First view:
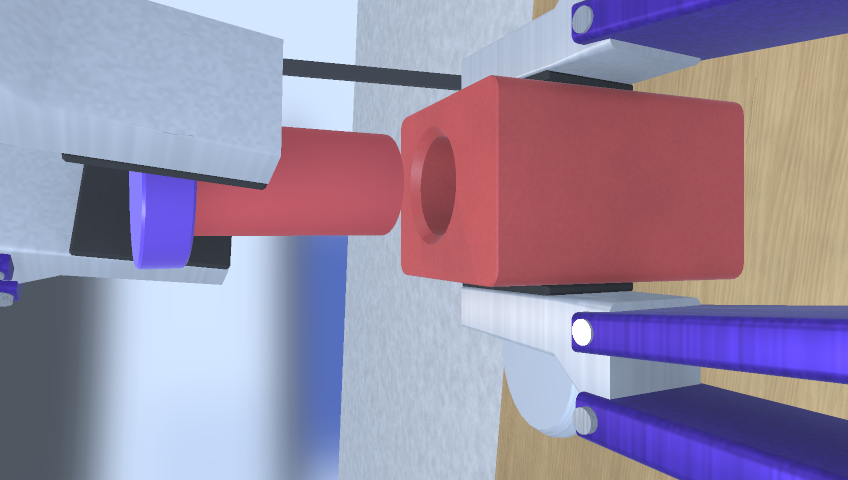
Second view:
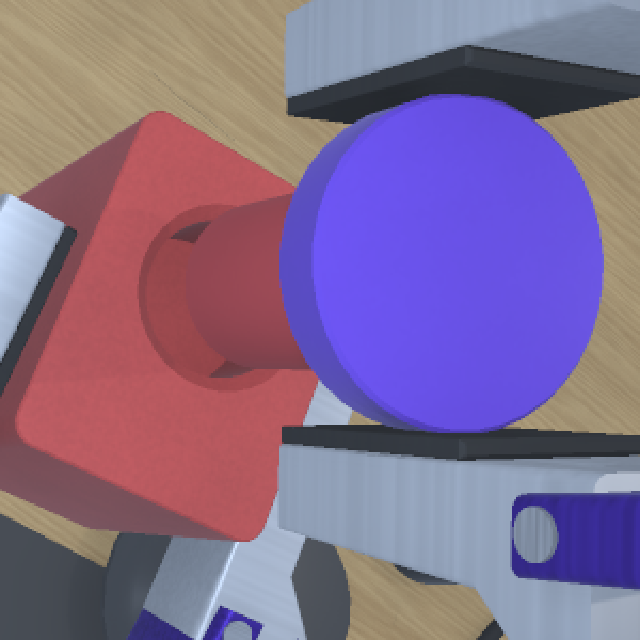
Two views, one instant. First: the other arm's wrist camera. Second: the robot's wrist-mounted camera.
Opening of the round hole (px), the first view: (431, 185)
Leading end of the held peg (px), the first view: (381, 185)
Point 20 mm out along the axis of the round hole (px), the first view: (343, 182)
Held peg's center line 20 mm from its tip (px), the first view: (291, 181)
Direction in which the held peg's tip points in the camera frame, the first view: [0.88, -0.01, 0.47]
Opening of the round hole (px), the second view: (225, 297)
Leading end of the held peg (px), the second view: (261, 286)
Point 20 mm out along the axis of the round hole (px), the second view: (294, 277)
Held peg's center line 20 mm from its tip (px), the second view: (332, 278)
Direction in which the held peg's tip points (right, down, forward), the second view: [-0.39, -0.02, 0.92]
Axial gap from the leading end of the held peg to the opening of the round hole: 11.6 mm
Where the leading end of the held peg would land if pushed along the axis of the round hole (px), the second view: (223, 297)
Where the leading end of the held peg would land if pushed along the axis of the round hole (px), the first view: (431, 186)

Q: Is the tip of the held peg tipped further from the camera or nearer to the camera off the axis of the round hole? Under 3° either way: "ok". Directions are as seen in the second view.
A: Further

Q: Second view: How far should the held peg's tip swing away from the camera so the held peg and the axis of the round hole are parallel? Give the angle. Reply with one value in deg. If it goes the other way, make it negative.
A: -4.1

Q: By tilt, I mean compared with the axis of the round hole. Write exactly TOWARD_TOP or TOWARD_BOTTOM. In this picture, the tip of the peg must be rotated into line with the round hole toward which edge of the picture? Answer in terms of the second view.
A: TOWARD_BOTTOM

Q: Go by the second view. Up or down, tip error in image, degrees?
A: Up 4.1°
